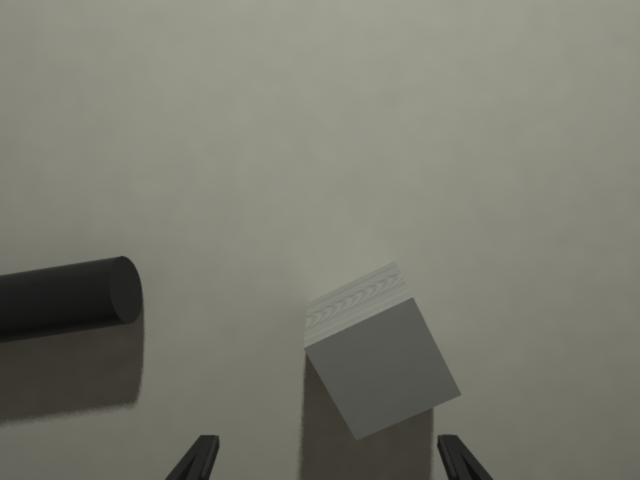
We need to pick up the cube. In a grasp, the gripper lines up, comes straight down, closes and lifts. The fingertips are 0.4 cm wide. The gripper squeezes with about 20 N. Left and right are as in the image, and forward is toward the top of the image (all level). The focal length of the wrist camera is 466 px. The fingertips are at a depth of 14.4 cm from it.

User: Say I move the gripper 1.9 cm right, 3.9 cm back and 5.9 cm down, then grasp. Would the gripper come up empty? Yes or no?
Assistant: Yes
